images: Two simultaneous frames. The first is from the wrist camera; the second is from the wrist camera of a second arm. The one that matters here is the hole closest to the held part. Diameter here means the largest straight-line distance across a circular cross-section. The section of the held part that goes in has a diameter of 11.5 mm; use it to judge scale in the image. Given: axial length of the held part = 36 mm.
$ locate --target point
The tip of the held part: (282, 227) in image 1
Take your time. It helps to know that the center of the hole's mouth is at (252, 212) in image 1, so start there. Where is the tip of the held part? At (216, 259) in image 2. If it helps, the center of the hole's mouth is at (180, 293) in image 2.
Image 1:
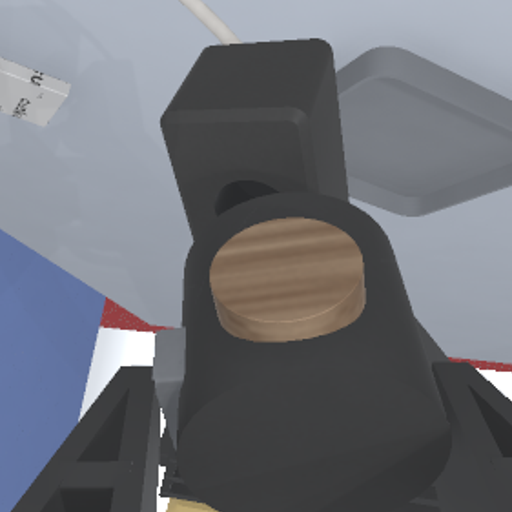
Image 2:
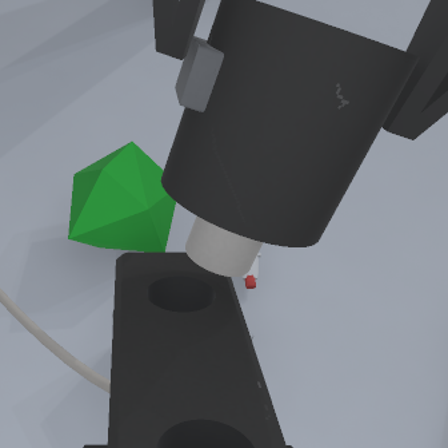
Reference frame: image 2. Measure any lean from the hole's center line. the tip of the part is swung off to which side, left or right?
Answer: left
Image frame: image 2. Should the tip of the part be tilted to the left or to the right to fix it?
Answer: The tip should be tilted to the right.
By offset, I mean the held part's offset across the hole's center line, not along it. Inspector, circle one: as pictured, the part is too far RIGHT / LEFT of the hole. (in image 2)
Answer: Right
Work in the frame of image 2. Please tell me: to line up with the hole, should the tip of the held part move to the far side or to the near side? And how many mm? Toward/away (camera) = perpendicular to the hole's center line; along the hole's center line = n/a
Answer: near side, 2.7 mm
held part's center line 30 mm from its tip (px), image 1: (306, 410)
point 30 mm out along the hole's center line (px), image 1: (191, 375)
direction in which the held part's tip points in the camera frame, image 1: [0.00, -0.61, 0.79]
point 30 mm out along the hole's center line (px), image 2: (191, 106)
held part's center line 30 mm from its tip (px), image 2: (299, 68)
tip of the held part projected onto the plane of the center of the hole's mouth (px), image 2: (213, 287)
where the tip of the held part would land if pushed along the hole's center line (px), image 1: (290, 202)
